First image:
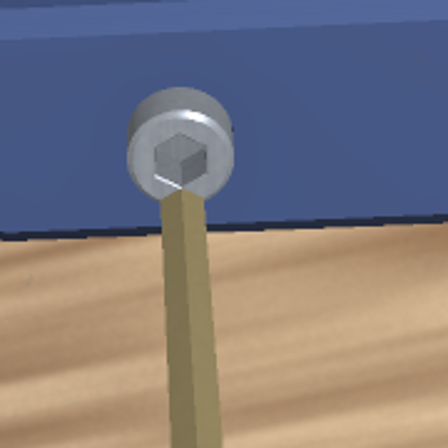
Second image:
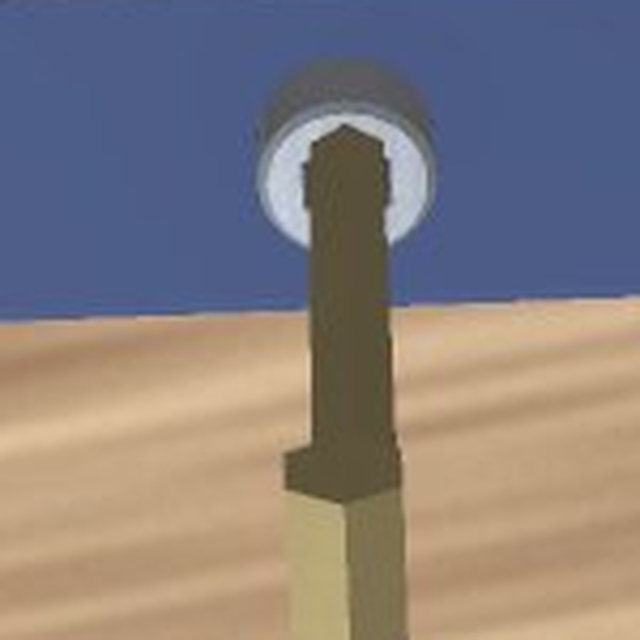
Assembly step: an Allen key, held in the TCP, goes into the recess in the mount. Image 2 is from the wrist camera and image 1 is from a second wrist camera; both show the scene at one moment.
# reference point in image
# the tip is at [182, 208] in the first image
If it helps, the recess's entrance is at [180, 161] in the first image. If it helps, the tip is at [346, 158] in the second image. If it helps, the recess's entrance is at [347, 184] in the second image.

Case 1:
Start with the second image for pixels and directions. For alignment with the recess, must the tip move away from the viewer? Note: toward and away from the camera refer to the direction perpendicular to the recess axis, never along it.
yes
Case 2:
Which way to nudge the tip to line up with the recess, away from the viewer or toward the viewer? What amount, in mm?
3 mm away
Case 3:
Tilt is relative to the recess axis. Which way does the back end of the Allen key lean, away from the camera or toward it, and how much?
Toward the camera, 2 degrees.
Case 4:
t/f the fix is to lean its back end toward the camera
false
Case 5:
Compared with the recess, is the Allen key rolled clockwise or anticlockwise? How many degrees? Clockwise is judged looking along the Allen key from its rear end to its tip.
0°
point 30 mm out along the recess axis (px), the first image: [188, 388]
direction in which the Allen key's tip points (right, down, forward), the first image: [0.00, -0.49, 0.87]
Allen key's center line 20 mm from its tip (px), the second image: [352, 404]
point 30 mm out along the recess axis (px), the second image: [368, 602]
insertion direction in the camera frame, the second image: [0.02, -0.45, 0.89]
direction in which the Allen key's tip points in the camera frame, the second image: [0.03, -0.42, 0.91]
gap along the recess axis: 2 mm
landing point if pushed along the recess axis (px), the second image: [345, 132]
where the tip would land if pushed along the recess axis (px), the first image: [181, 193]
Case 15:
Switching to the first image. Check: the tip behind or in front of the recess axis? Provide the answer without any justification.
behind
